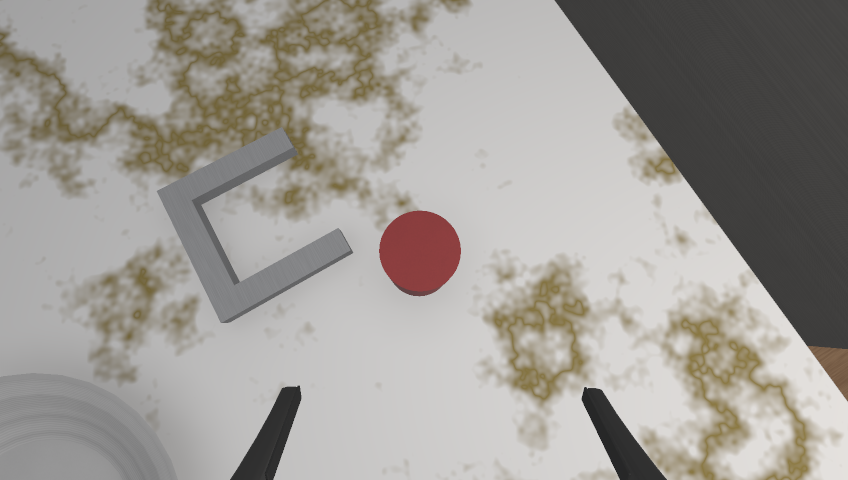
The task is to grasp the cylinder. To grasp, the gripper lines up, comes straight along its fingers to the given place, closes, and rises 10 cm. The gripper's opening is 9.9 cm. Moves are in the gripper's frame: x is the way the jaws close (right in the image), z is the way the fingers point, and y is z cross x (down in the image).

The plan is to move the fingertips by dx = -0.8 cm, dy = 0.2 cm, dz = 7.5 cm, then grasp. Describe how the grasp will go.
A finger catches its edge, and pushes it aside.
